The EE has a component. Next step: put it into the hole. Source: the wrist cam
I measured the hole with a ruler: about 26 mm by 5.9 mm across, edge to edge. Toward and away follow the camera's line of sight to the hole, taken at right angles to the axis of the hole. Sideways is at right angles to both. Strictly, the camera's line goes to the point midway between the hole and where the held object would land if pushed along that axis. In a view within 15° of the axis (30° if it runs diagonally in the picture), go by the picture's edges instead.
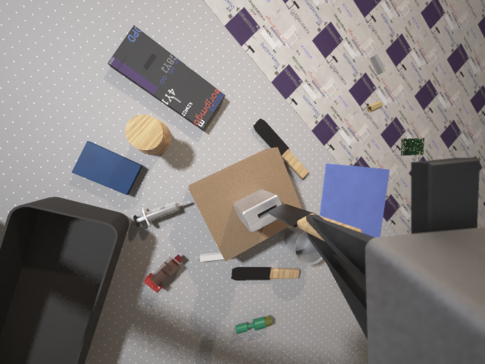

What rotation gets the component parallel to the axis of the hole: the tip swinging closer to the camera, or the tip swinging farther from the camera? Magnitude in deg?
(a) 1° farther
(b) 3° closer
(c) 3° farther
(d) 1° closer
b
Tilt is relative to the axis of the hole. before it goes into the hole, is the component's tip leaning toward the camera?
no
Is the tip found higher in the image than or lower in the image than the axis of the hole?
Higher
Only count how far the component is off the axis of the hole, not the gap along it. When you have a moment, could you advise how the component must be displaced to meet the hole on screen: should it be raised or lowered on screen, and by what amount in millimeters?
Lowered, 8 mm
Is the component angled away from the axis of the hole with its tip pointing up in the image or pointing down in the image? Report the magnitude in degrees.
Down, 3°
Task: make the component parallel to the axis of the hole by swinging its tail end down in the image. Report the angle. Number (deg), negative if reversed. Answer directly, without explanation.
3
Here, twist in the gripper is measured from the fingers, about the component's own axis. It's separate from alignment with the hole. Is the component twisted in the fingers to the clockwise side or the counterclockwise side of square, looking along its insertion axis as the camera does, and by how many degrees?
the counterclockwise side, 17 degrees
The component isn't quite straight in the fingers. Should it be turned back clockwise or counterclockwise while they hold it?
It should be turned back clockwise, 17 degrees.
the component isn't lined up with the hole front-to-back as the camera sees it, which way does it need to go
forward, toward the camera
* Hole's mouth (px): (267, 211)
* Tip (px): (275, 208)
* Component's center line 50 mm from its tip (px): (295, 216)
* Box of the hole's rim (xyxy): [257, 204, 278, 218]
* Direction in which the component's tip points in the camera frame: [-0.22, -0.04, 0.97]
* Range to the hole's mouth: 25.7 cm
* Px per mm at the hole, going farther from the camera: 0.8
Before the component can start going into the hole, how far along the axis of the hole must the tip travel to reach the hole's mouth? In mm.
Unclear from this far: roughly 2 to 29 mm. A closer look would settle it.
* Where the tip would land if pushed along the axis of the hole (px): (273, 207)
